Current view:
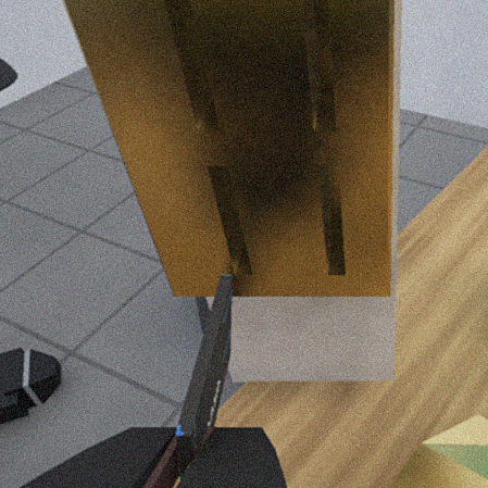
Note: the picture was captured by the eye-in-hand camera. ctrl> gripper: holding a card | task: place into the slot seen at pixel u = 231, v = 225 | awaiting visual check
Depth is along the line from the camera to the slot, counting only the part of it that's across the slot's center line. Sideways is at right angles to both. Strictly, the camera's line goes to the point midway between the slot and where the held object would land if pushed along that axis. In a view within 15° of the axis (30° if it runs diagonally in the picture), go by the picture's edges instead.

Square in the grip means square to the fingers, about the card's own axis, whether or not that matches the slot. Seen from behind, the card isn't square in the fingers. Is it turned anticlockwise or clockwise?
clockwise

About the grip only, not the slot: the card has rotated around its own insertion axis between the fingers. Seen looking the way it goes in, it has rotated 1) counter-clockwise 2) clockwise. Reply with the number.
2

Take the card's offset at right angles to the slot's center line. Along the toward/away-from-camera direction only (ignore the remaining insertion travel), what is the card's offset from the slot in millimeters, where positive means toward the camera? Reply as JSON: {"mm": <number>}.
{"mm": -20.6}

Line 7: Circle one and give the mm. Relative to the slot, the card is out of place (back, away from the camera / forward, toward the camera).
Back, away from the camera, 20.6 mm

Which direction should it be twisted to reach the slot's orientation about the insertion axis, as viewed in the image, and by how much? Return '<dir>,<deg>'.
counterclockwise,11

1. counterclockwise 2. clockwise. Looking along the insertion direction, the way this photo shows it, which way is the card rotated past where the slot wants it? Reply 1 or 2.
2

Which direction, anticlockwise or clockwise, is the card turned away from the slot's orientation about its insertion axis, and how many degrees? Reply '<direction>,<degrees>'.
clockwise,11
